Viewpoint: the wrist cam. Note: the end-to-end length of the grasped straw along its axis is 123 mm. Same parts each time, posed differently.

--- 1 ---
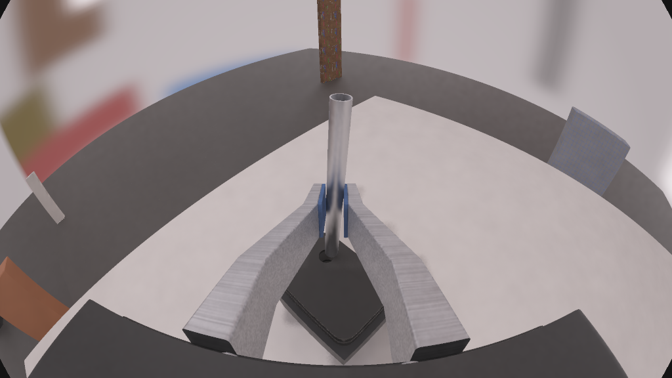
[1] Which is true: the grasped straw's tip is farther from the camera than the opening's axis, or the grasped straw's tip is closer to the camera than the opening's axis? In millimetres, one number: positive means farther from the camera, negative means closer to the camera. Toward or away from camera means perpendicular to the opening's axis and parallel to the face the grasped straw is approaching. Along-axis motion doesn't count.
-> 1.9
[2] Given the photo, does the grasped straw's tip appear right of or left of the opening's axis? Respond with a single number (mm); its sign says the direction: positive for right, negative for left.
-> 4.3
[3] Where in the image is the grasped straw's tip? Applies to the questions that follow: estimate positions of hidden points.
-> (331, 251)
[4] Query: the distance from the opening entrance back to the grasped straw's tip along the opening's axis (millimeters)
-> 2.6 mm

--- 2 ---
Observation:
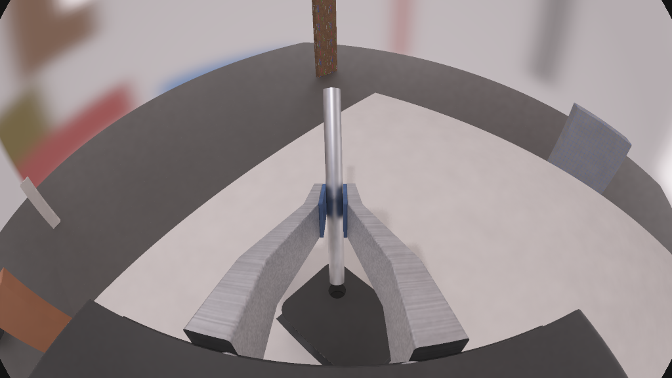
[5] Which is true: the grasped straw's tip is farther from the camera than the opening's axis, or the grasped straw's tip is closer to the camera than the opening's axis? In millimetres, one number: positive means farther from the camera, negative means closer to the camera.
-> 2.8
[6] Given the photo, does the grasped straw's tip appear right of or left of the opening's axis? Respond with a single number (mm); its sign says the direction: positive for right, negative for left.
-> 0.2
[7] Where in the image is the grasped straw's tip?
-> (337, 281)
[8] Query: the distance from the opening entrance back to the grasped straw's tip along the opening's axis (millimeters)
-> 11.2 mm

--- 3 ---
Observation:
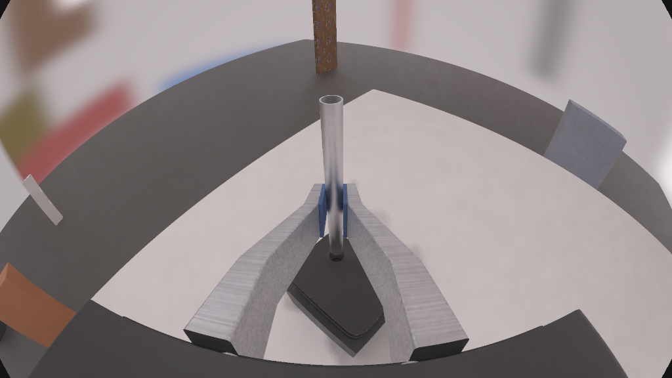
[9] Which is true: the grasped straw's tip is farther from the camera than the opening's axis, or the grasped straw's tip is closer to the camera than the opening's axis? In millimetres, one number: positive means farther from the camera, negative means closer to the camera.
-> 0.0
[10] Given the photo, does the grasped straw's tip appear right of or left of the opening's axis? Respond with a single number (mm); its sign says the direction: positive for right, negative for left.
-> 0.0
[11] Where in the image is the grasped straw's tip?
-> (336, 249)
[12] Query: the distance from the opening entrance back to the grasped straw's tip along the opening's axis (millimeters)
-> 9.1 mm

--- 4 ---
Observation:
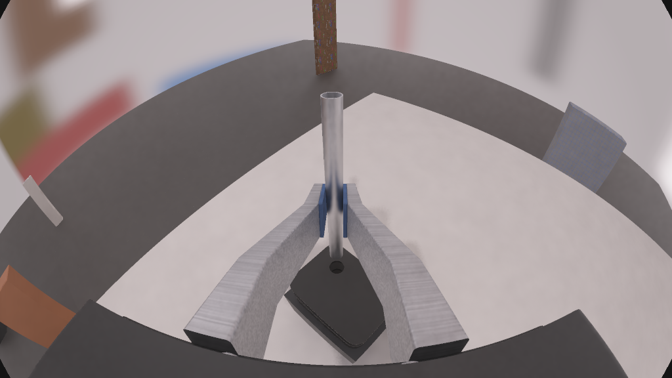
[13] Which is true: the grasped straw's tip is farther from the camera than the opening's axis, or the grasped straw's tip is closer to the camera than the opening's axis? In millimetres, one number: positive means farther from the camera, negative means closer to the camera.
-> 2.2
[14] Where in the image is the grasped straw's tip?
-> (336, 254)
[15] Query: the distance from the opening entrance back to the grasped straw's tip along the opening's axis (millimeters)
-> 19.3 mm

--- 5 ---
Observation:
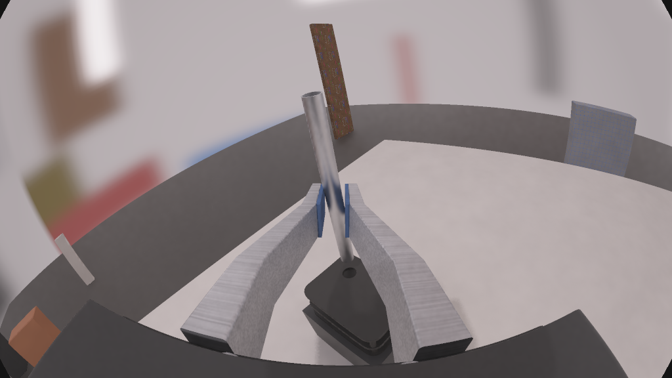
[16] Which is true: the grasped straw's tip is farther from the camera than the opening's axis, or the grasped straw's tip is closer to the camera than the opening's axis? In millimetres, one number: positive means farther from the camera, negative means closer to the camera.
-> -6.7
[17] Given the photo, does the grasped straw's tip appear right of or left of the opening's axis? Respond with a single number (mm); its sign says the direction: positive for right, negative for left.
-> 1.4
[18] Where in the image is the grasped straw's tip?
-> (347, 257)
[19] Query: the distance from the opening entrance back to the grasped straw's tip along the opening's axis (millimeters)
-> 26.1 mm

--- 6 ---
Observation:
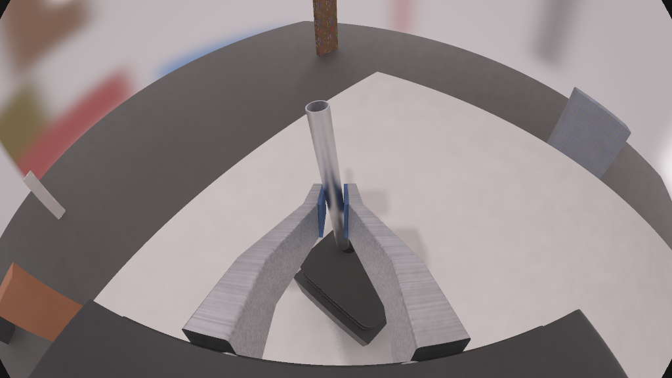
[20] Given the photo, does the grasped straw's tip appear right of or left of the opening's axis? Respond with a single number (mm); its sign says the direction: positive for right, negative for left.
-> -4.4
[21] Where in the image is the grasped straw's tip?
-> (343, 244)
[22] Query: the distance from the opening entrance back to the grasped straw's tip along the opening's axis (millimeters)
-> 3.6 mm

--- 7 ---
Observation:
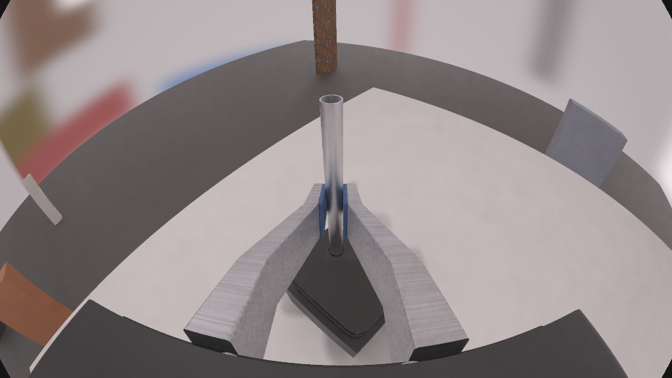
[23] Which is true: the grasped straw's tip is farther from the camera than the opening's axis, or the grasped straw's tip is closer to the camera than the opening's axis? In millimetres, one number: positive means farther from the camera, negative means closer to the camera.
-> -0.1
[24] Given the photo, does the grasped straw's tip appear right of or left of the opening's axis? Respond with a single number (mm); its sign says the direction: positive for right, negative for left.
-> 0.0
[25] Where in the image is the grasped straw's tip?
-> (336, 250)
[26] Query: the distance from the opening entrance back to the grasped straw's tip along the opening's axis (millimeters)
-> 0.2 mm

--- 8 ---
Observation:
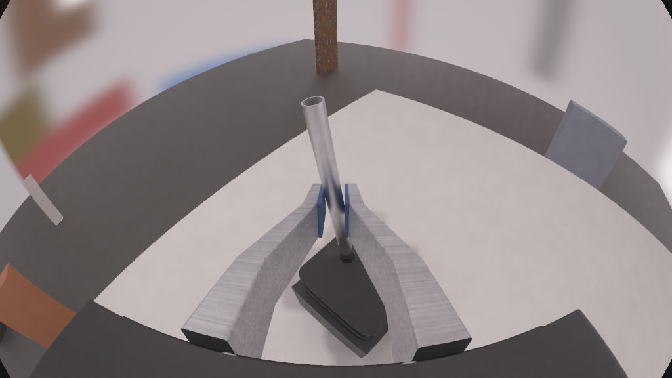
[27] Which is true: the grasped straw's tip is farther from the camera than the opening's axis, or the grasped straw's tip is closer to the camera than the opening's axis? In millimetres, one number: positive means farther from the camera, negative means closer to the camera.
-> 1.1
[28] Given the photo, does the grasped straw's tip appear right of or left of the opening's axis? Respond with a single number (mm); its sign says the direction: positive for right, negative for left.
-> -1.2
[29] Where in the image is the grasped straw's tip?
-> (346, 249)
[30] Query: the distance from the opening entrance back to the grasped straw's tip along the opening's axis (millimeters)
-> 10.0 mm
